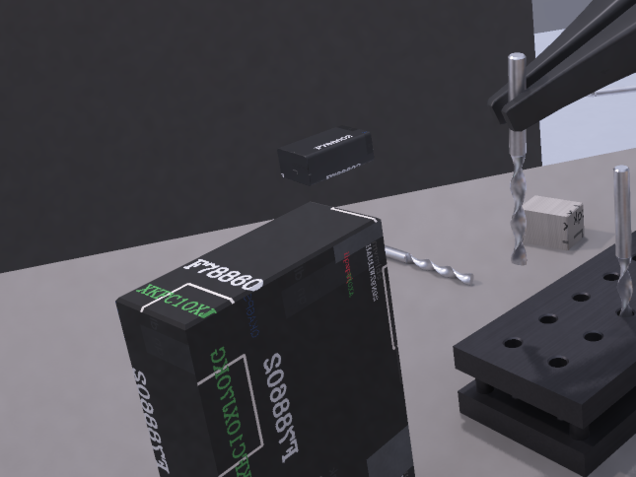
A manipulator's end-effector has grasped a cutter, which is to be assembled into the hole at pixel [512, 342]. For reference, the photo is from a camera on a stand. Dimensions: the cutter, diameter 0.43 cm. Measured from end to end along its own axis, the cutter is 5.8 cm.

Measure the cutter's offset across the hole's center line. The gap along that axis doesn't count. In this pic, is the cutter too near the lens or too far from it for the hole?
Too far

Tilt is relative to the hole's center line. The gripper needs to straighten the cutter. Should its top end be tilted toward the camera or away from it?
away

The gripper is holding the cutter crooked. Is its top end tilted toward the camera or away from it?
toward

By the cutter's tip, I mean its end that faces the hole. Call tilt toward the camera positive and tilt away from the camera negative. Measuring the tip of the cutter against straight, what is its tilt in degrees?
-5°

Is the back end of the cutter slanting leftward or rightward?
It slants rightward.

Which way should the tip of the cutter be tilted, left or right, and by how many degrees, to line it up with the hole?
Right, 3 degrees

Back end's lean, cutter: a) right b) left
a

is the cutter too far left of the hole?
no
